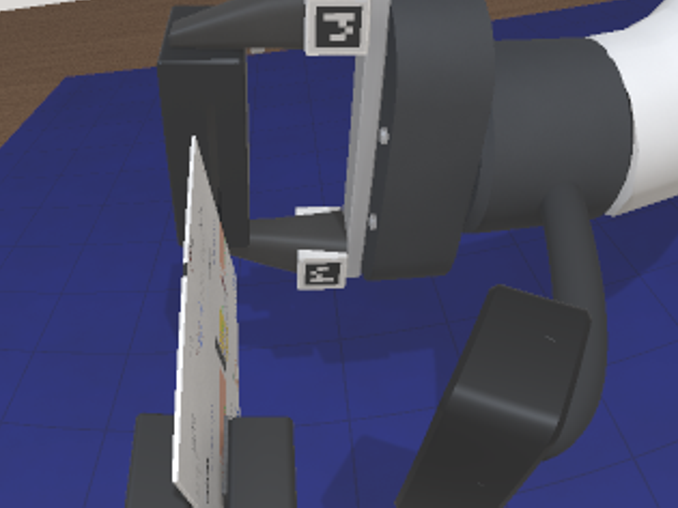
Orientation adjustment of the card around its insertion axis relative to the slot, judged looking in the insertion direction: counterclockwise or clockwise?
clockwise
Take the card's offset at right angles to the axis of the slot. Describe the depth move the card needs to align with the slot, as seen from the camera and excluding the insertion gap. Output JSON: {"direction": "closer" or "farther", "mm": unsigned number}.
{"direction": "farther", "mm": 10}
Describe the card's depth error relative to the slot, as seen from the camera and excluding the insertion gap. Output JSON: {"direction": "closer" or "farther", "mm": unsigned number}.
{"direction": "closer", "mm": 10}
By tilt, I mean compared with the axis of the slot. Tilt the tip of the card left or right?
Right
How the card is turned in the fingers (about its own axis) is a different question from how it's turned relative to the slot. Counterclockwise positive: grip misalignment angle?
+10°
